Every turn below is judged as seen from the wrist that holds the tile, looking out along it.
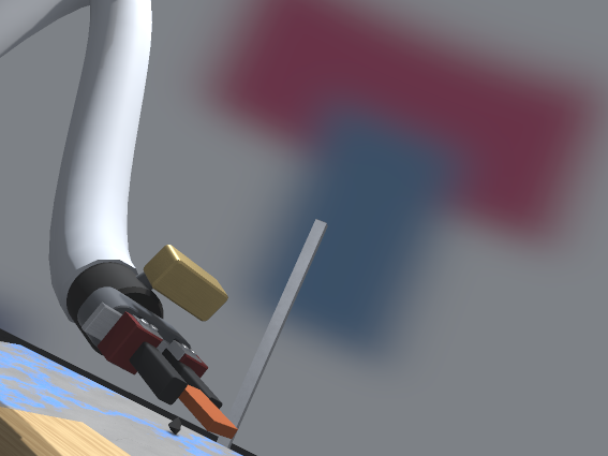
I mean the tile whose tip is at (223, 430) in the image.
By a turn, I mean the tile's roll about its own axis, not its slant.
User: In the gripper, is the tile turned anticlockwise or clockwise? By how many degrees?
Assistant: clockwise, 5.7 degrees
